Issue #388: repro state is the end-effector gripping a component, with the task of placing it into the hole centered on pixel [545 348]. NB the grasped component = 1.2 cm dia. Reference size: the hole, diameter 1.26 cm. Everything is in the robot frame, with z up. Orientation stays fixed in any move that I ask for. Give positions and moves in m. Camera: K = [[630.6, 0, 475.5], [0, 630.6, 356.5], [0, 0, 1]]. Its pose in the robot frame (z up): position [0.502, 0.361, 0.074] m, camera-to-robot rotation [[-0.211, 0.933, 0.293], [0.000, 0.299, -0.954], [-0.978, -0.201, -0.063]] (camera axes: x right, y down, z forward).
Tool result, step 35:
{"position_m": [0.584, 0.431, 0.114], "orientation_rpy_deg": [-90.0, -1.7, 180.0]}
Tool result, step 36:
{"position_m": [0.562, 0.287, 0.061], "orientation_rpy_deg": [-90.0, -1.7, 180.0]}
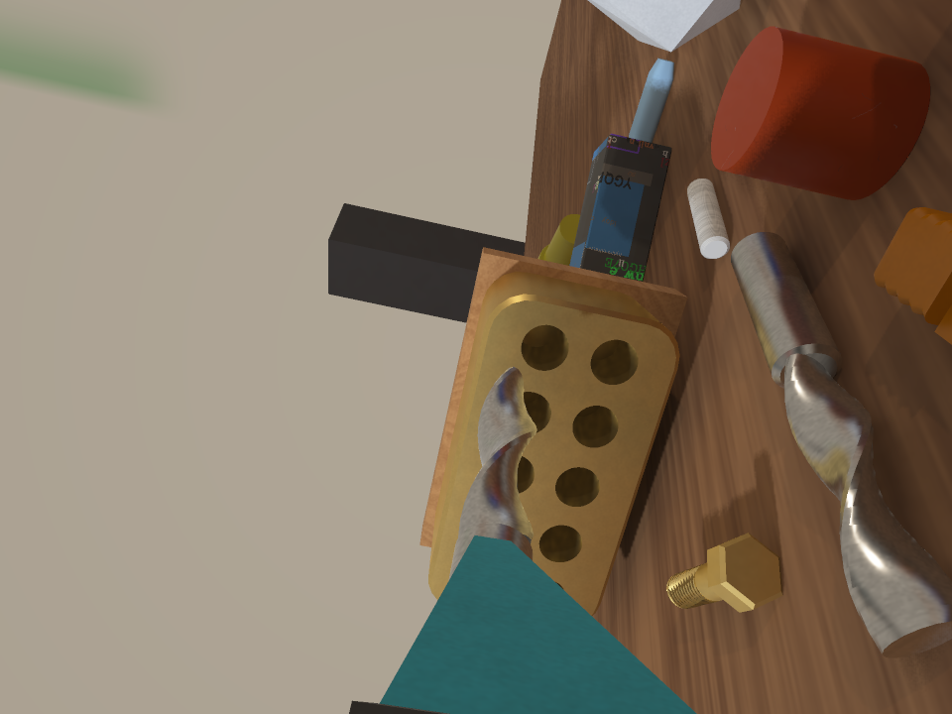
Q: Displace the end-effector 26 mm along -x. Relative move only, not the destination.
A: [-0.026, 0.000, 0.000]

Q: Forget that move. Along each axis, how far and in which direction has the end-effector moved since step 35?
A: [-0.022, -0.144, -0.053]

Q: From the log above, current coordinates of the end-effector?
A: [0.562, 0.287, 0.061]
